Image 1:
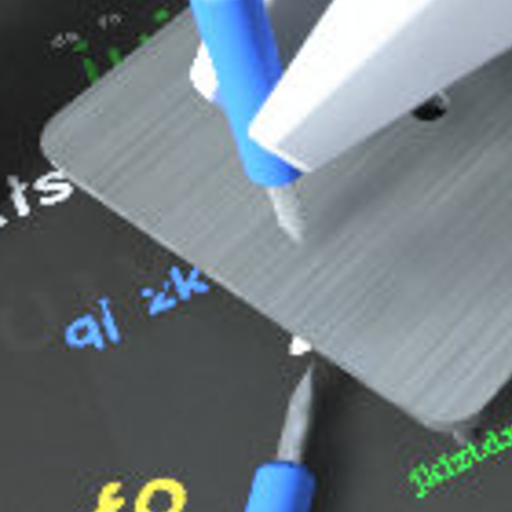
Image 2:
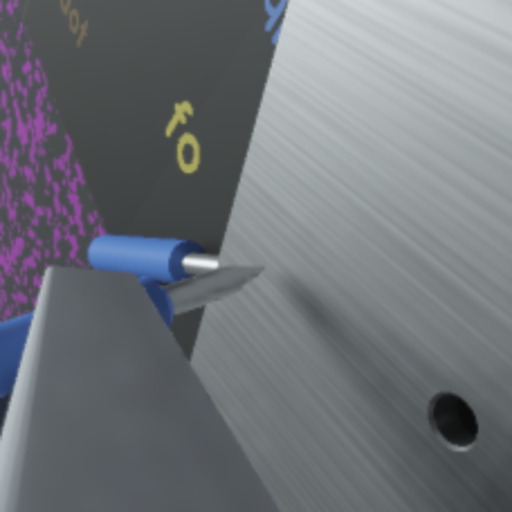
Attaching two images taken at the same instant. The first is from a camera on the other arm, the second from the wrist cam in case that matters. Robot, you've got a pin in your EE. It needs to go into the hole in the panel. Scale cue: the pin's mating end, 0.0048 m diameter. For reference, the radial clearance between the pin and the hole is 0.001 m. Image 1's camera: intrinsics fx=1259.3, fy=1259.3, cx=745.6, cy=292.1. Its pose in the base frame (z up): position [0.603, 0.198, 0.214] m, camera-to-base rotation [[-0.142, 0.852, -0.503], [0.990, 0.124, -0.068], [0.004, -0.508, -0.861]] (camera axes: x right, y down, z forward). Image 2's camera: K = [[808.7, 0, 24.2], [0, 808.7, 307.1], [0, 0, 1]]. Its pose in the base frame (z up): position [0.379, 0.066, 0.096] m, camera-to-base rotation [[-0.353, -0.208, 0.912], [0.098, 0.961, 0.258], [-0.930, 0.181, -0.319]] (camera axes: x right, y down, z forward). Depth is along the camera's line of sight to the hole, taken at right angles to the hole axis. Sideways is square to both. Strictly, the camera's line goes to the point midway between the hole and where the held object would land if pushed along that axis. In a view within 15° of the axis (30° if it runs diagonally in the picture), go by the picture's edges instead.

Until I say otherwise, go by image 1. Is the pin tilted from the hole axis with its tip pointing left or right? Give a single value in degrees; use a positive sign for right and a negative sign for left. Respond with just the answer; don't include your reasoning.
-7
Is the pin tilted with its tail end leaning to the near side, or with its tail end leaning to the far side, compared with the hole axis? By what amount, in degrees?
1° to the far side
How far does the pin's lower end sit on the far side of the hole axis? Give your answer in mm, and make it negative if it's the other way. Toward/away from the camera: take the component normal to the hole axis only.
-21.5
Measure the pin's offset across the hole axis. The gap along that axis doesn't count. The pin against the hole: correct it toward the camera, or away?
away
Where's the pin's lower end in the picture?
(300, 242)
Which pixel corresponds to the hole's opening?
(429, 105)
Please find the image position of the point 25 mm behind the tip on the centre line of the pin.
(273, 154)
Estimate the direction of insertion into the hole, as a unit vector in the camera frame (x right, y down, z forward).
[0.00, 0.51, 0.86]
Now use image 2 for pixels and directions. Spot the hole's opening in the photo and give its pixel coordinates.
(452, 421)
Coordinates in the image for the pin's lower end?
(263, 268)
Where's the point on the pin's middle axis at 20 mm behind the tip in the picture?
(164, 302)
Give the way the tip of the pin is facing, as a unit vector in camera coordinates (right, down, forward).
[0.88, -0.29, 0.37]
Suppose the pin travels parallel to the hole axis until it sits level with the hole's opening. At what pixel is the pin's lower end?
(272, 266)
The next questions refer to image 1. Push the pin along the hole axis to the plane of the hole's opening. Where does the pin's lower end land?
(302, 247)
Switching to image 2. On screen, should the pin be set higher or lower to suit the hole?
lower
